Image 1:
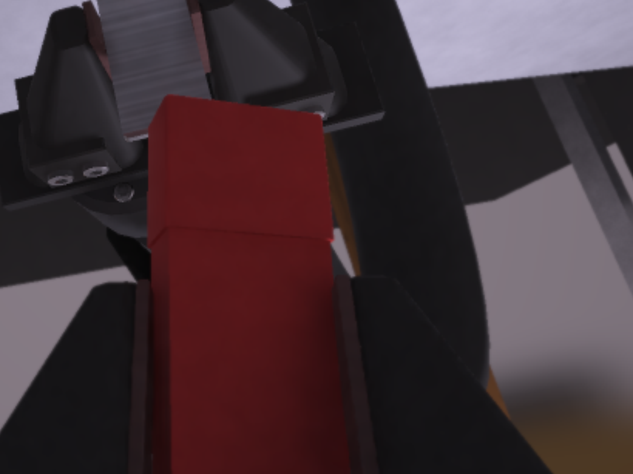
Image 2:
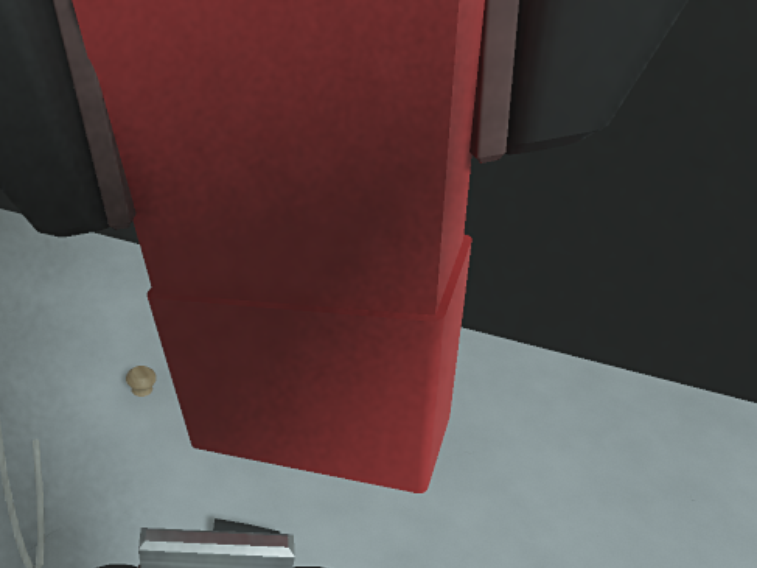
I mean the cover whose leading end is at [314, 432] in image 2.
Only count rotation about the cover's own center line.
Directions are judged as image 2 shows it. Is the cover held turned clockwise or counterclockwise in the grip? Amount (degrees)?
21° clockwise
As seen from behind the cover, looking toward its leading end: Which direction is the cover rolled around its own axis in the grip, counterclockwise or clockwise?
clockwise
